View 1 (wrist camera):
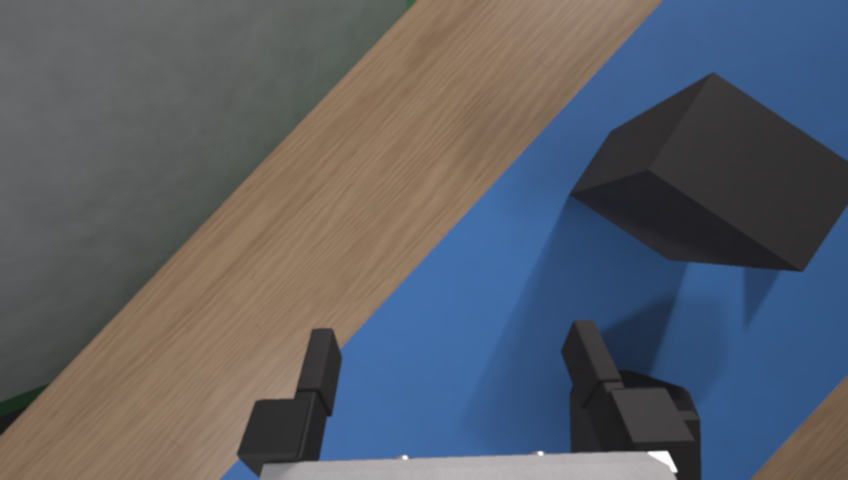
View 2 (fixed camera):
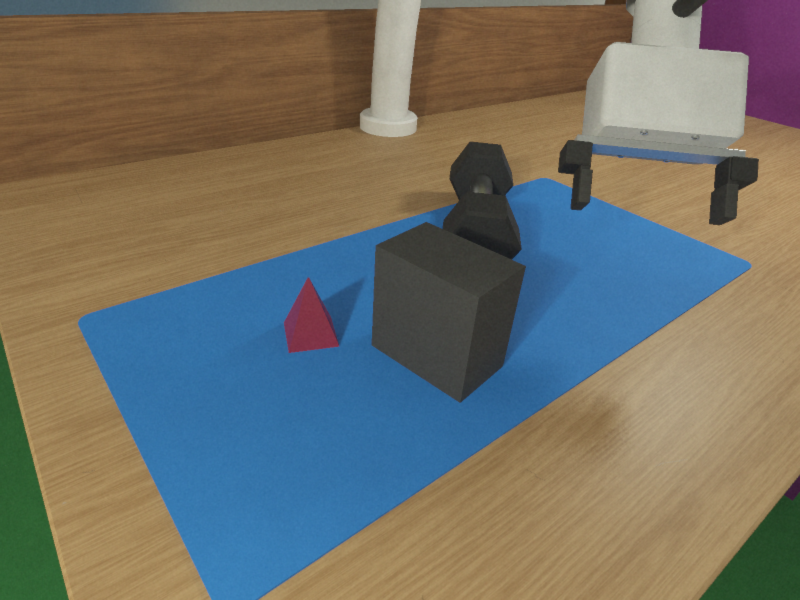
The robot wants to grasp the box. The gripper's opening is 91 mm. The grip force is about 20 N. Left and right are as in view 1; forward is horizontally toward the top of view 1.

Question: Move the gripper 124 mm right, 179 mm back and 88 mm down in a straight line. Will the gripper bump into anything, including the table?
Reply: Yes
